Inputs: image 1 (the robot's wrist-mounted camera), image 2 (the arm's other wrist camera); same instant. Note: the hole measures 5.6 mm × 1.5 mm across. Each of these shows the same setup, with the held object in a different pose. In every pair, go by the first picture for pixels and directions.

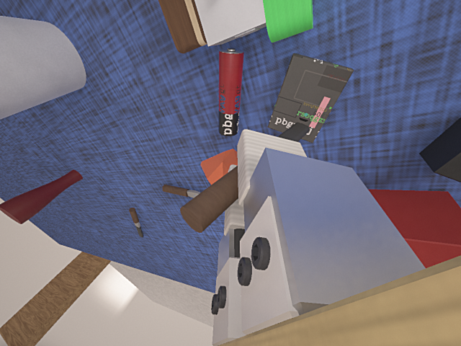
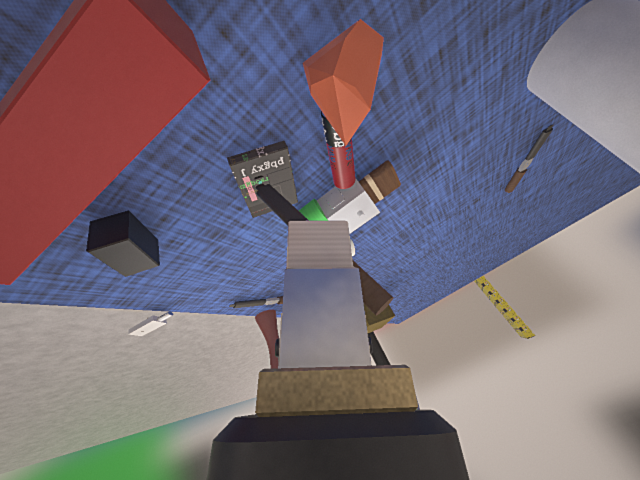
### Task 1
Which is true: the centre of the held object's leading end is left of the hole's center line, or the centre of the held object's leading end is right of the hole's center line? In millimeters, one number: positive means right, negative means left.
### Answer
1.3
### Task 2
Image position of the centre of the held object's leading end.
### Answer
[304, 125]
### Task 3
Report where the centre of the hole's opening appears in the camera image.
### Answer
[303, 119]
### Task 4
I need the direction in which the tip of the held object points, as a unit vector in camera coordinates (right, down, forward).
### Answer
[0.62, -0.47, 0.63]
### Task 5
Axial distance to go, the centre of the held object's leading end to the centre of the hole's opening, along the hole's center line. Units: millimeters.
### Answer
6.4 mm

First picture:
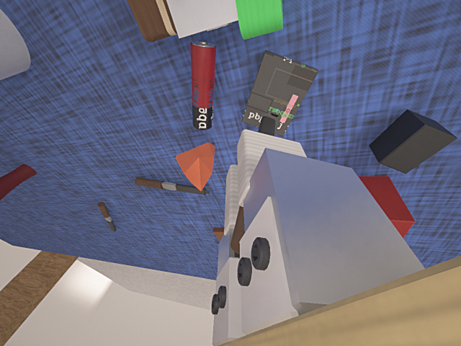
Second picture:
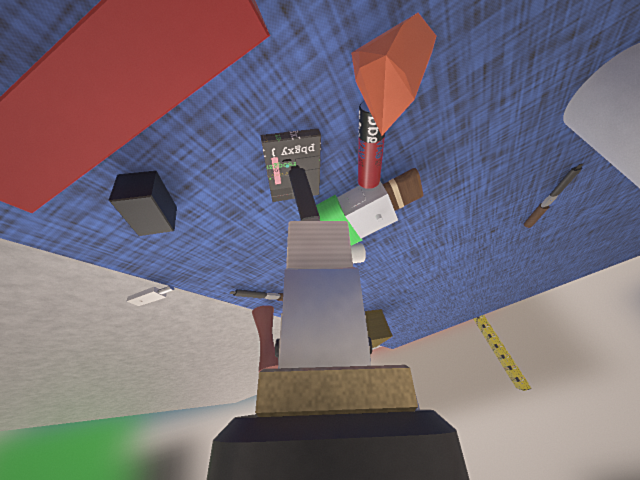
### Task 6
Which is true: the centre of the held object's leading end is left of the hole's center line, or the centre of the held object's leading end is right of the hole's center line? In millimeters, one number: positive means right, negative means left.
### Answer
-3.3
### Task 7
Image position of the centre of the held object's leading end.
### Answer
[268, 117]
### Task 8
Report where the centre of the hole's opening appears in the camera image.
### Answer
[274, 115]
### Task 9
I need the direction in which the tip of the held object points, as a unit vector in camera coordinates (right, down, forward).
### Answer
[0.22, -0.62, 0.75]
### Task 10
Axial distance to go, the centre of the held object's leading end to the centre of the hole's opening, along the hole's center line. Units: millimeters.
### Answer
6.0 mm

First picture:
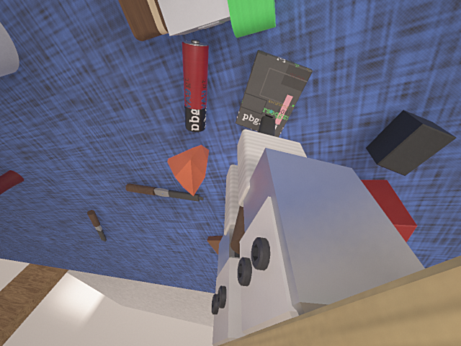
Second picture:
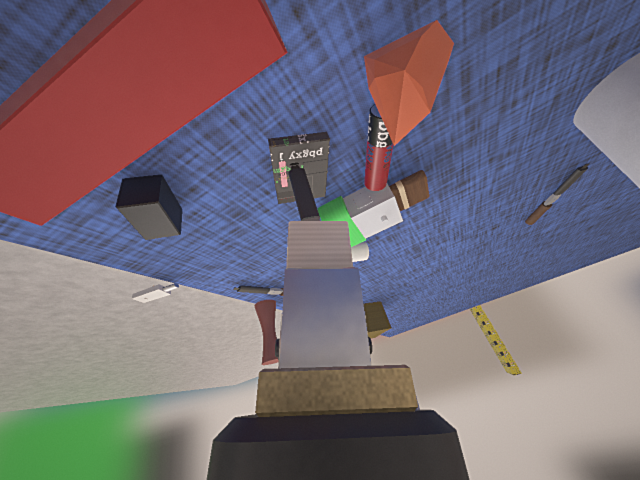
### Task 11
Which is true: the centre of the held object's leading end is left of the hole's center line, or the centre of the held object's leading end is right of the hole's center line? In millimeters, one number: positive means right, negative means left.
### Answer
0.0
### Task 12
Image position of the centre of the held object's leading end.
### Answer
[268, 117]
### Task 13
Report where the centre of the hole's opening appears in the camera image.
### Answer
[268, 116]
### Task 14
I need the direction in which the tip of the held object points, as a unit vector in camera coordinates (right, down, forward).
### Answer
[0.22, -0.62, 0.75]
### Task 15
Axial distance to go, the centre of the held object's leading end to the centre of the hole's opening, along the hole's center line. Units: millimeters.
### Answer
1.6 mm

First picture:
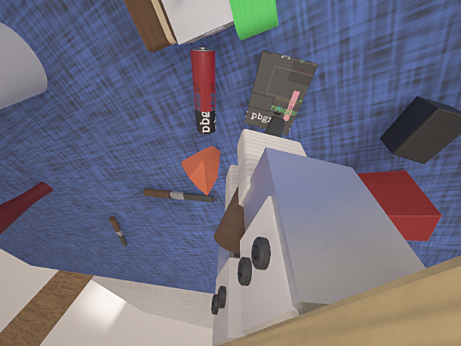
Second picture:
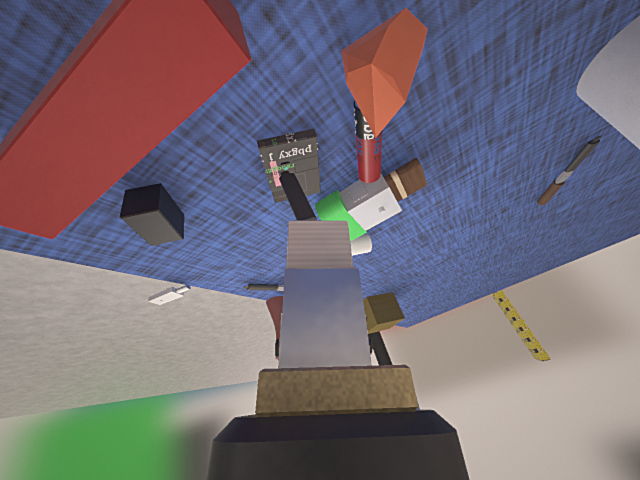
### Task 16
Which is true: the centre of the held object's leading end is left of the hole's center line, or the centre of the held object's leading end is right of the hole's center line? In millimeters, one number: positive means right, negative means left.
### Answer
1.6
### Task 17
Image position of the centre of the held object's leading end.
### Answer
[279, 117]
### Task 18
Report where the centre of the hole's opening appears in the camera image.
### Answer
[277, 113]
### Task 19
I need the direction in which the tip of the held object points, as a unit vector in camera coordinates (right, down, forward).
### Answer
[0.34, -0.60, 0.72]
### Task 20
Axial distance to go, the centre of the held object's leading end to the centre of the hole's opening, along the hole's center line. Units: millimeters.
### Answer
6.3 mm

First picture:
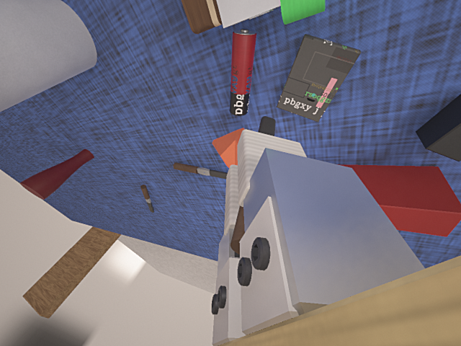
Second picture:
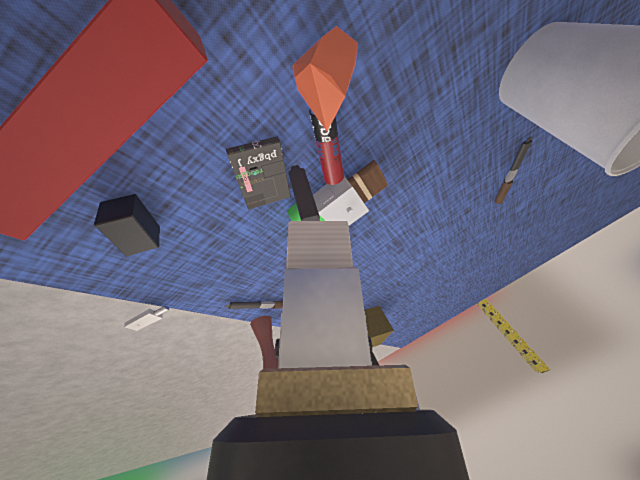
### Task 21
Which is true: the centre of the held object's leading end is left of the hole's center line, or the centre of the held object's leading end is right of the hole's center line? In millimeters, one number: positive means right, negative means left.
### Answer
-21.1
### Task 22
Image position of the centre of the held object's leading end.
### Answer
[268, 117]
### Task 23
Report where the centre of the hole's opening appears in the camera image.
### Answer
[310, 100]
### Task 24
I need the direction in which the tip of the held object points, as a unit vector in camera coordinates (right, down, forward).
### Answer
[0.22, -0.62, 0.75]
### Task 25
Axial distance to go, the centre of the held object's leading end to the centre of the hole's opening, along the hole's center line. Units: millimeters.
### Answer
22.6 mm

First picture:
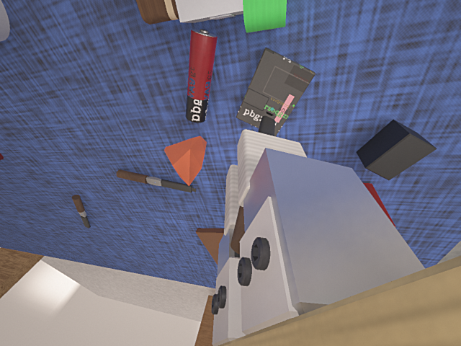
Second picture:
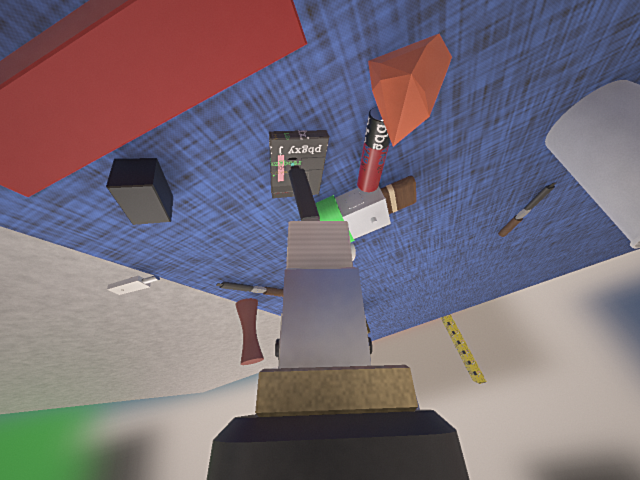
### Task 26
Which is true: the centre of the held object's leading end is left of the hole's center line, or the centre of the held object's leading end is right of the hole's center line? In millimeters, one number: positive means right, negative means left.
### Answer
-0.1
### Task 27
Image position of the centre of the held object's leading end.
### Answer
[268, 117]
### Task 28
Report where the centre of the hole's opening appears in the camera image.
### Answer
[269, 113]
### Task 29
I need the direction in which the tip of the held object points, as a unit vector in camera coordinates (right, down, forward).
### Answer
[0.22, -0.62, 0.75]
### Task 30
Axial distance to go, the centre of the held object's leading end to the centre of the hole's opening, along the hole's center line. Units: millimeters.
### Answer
6.1 mm
